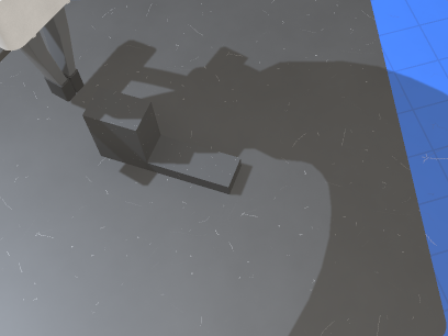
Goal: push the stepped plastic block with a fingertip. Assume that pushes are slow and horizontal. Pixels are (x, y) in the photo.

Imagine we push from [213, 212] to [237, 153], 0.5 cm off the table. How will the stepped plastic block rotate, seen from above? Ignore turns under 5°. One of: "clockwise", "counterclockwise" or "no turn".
counterclockwise
